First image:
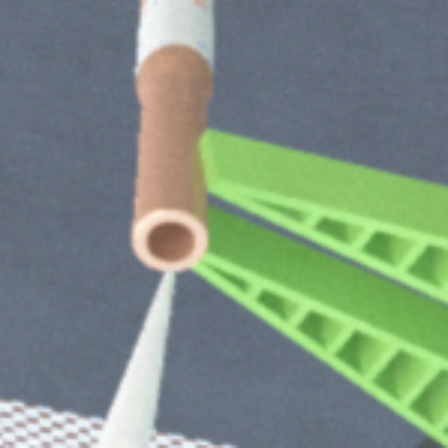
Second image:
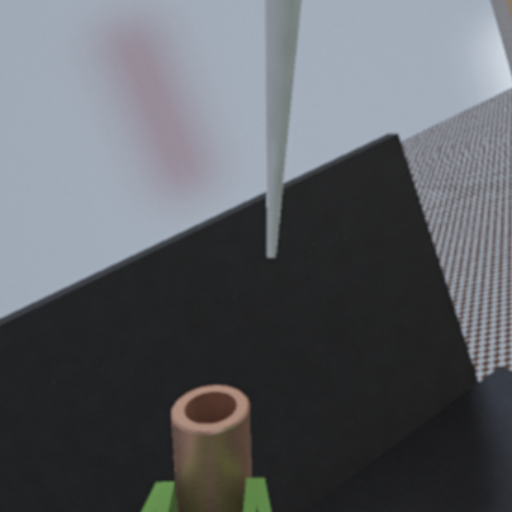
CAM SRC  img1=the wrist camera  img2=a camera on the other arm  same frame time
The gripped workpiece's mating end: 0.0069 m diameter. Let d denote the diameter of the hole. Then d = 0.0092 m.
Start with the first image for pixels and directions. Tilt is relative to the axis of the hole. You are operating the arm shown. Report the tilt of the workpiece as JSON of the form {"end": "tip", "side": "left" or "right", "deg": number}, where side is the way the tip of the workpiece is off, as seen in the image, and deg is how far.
{"end": "tip", "side": "right", "deg": 7}

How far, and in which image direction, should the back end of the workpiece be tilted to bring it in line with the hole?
7° to the right

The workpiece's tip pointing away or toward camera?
away

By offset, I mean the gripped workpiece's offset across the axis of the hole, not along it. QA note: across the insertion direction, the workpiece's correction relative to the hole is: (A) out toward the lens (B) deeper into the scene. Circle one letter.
B

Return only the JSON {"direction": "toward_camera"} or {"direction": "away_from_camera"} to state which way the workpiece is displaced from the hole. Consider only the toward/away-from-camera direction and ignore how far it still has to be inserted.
{"direction": "toward_camera"}
